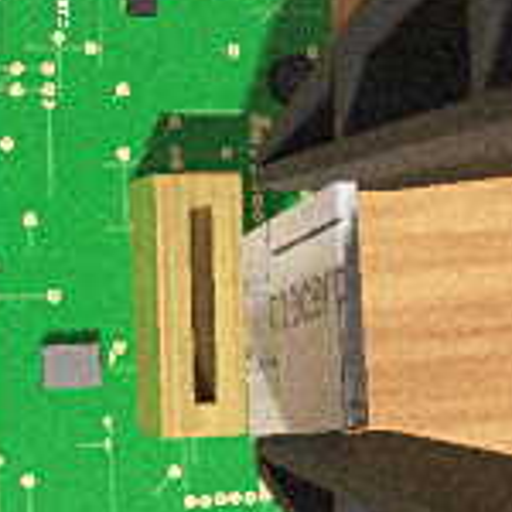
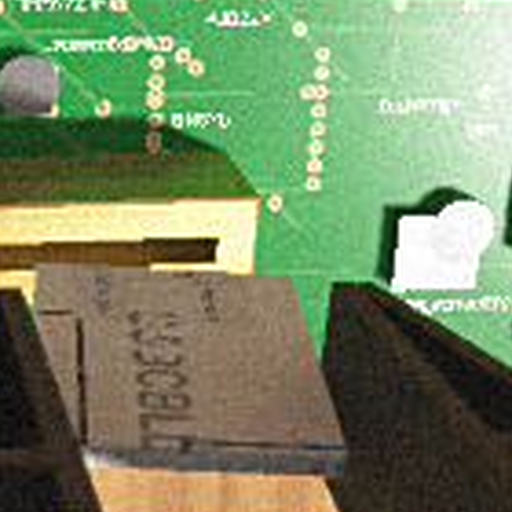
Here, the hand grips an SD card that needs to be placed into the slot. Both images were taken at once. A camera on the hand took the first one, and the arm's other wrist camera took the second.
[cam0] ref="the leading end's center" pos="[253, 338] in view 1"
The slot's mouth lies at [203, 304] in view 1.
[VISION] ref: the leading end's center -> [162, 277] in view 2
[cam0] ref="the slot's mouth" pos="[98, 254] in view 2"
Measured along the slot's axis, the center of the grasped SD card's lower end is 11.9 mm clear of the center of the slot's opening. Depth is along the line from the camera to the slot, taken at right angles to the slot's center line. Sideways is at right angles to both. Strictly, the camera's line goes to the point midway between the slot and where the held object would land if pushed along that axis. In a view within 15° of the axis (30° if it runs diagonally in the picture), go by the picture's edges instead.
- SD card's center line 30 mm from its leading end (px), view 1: [345, 305]
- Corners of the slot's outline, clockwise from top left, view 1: [188, 205], [212, 205], [217, 403], [194, 405]
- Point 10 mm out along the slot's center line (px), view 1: [226, 306]
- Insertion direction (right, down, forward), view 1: [-0.30, -0.06, 0.95]
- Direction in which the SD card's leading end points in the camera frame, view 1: [-0.29, 0.08, 0.95]
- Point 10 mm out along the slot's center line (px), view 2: [116, 296]
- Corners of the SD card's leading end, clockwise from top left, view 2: [34, 261], [289, 273], [286, 293], [33, 282]
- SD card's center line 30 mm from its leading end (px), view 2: [188, 446]
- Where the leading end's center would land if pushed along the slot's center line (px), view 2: [137, 228]
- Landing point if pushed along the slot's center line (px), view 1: [224, 335]

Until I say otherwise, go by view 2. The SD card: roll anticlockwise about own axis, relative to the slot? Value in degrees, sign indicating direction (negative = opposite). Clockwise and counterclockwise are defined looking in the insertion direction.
-1

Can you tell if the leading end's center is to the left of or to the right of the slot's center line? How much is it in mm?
Right, 4.6 mm

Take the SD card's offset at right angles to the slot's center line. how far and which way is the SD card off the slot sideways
4.6 mm right

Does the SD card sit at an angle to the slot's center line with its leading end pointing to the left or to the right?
Right
